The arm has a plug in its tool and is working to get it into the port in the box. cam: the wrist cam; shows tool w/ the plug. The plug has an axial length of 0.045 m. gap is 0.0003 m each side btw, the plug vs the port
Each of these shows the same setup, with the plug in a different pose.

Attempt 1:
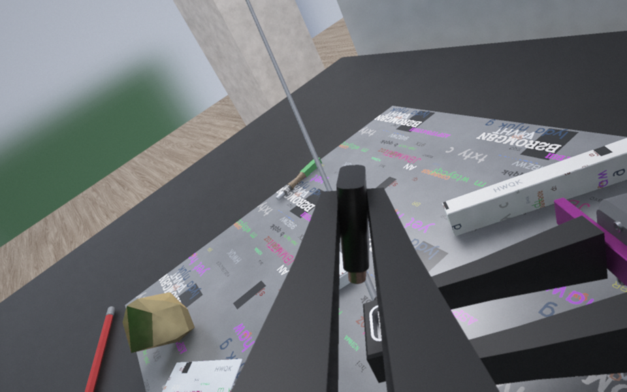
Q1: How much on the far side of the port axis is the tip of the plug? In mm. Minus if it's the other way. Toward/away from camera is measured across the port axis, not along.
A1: +1.9

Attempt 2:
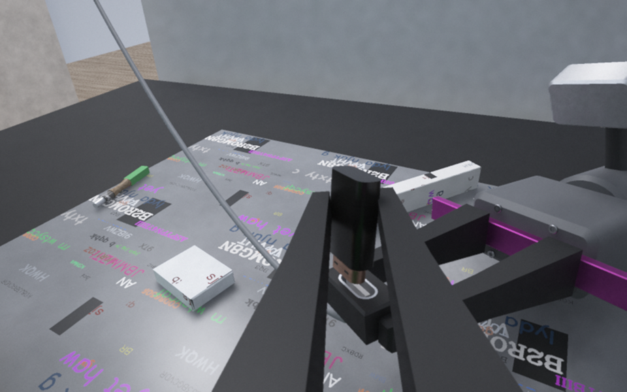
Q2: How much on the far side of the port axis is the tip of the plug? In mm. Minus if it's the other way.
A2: -2.2
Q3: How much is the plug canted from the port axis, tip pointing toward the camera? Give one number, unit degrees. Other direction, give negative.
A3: +6

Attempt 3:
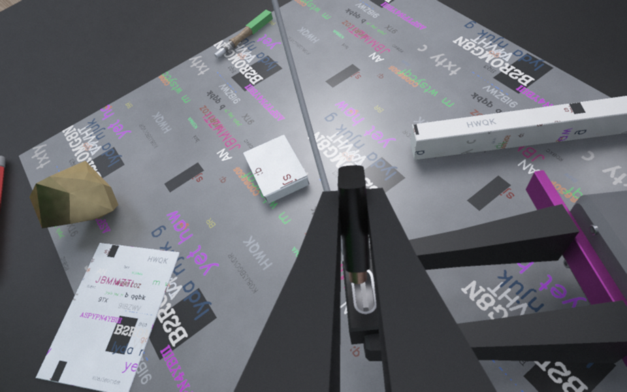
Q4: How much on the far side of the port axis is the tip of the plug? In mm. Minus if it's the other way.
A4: +2.6
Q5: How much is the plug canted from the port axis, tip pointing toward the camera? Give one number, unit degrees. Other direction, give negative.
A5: +26

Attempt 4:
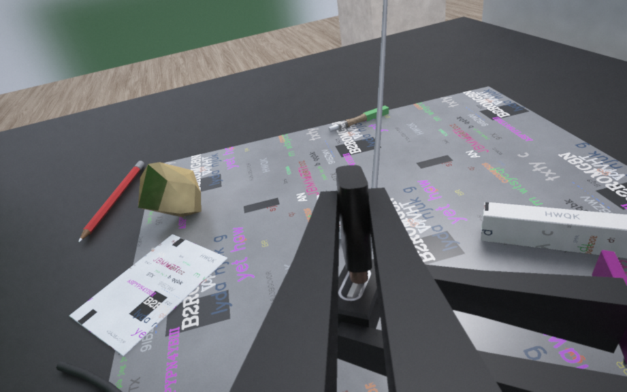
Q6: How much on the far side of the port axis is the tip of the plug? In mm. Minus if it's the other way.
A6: +4.3
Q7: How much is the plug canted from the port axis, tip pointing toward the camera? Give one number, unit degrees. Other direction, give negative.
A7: +4

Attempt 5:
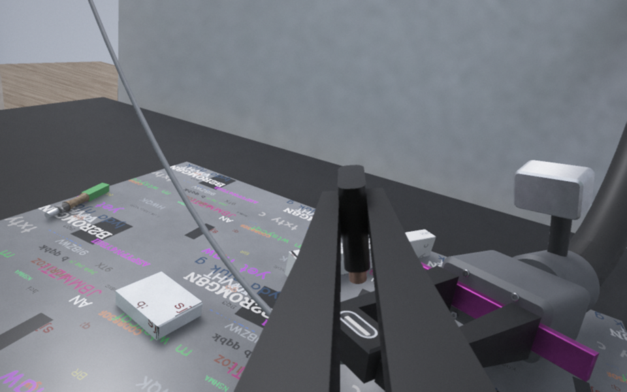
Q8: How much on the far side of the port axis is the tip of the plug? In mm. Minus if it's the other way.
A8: -4.5
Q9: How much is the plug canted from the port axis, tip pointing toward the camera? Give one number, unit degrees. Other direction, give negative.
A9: -10

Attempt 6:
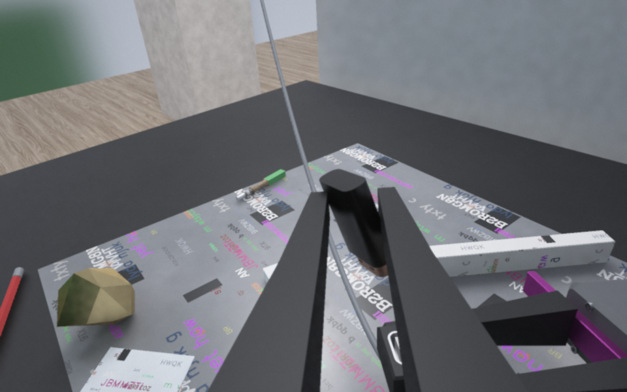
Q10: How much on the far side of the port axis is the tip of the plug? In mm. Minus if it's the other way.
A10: -6.4
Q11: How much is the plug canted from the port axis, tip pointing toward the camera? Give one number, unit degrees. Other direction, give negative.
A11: -6

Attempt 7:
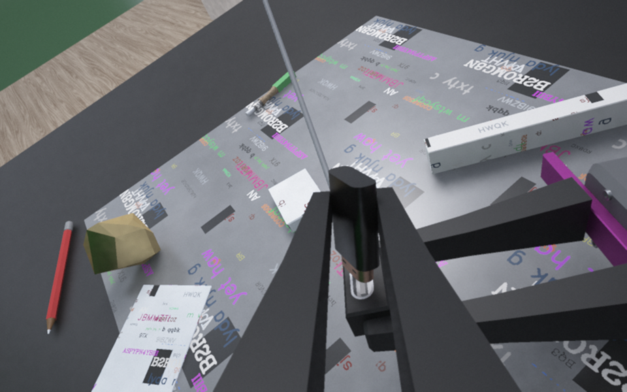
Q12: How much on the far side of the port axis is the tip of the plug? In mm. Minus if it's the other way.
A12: -1.7
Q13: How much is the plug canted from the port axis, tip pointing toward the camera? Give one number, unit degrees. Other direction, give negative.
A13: +13

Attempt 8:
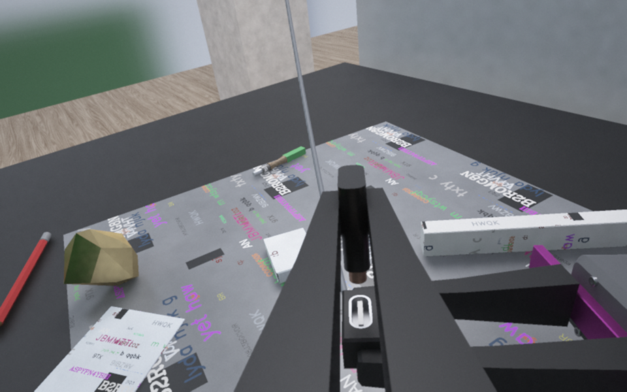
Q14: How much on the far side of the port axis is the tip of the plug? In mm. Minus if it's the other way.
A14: 0.0
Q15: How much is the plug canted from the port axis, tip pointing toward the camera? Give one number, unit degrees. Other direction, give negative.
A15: 0
